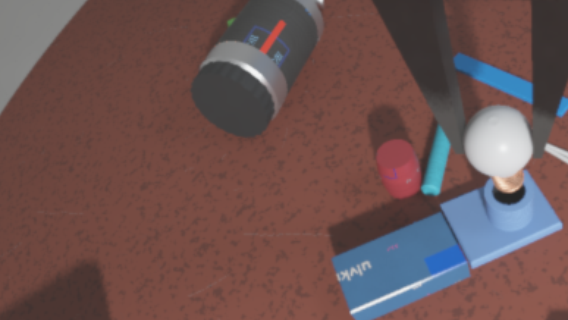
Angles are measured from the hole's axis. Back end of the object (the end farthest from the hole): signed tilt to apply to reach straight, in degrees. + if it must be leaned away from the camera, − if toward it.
8.9°
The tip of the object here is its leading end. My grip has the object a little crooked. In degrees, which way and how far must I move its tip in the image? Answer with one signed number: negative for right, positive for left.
5.6°
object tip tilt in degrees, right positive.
5.6
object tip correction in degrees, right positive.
-5.6
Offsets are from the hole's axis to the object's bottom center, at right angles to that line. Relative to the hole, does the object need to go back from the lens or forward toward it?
Forward toward the lens, 1.5 mm.
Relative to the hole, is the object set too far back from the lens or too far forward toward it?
Too far back from the lens, 1.5 mm.
